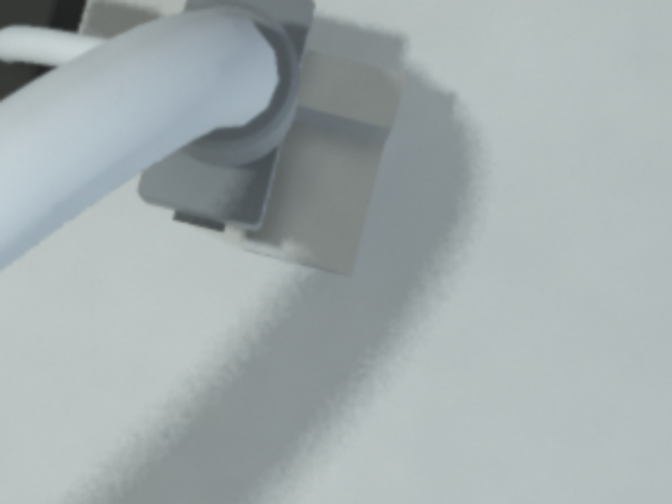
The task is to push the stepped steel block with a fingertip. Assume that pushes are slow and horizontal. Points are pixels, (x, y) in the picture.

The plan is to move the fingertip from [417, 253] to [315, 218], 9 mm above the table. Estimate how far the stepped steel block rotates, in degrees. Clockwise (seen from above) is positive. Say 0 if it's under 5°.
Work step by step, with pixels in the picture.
In the picture, it goes mostly left.
The center of mass is at [328, 136]. Projected to the push's height, it's at [327, 140].
The push's line passes below the center of mass.
Pushing left, below the center of mass, turns it clockwise.
Answer: 25
